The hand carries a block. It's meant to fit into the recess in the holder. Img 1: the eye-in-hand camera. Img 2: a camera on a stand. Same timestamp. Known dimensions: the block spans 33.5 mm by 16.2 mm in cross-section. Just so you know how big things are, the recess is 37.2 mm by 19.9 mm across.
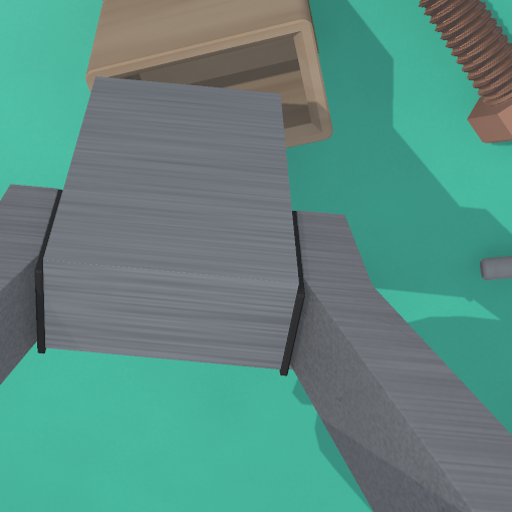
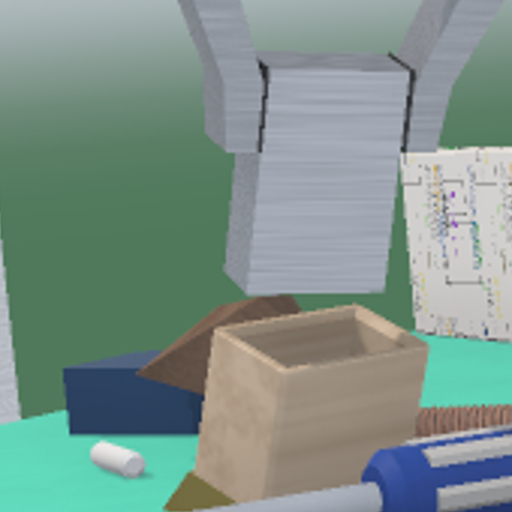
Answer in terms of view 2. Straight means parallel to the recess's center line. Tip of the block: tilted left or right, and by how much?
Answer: Right by 2°
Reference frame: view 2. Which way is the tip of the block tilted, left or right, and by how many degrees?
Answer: Right, 2 degrees
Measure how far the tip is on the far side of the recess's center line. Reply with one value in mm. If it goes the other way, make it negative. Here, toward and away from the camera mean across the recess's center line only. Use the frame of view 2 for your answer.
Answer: 1.1
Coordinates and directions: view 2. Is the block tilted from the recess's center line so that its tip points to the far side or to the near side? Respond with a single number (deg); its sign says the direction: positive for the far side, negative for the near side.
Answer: -2
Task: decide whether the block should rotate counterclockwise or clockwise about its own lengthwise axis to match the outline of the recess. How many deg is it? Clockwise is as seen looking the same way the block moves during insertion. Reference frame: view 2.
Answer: Counterclockwise, 20°
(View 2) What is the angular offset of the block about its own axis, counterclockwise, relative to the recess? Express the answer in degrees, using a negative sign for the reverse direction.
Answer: -20
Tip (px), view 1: (184, 123)
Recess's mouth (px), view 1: (211, 106)
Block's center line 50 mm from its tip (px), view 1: (167, 304)
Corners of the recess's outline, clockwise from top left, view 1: (107, 85), (294, 41), (312, 127), (137, 165)
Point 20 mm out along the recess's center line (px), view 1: (211, 165)
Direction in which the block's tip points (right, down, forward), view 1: [0.06, -0.60, 0.80]
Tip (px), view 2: (304, 281)
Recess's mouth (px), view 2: (323, 336)
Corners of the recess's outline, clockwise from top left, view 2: (234, 331), (356, 310), (410, 341), (288, 364)
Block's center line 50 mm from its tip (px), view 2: (326, 72)
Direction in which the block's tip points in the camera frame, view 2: [-0.12, 0.93, 0.36]
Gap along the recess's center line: 12.3 mm
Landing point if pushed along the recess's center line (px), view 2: (296, 330)
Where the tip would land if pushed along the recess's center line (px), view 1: (186, 89)
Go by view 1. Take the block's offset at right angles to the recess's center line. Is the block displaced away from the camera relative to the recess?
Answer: No
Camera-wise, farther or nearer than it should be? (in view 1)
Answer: Nearer
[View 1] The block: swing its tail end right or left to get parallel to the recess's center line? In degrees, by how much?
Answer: Right, 1°
